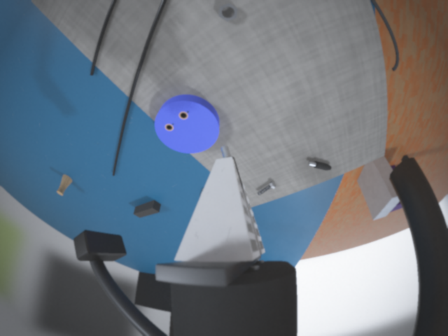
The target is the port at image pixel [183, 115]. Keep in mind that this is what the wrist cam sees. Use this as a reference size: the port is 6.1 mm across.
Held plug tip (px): x=224, y=147
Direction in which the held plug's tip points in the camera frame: [-0.23, -0.86, 0.46]
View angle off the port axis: 35°
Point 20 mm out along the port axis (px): x=179, y=128
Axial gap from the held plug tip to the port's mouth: 43.2 mm
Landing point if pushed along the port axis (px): x=224, y=114
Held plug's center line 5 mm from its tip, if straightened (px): x=224, y=151
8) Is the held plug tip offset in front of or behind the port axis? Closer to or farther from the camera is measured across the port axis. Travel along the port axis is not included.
In front
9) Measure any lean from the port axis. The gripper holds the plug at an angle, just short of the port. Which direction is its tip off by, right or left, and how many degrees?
Left, 17 degrees
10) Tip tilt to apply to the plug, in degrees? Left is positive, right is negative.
-17°
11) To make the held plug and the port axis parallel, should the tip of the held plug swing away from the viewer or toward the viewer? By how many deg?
Can't tell exactly from this view: somewhere between 6° away and 38° away. A closer look or another angle would help.
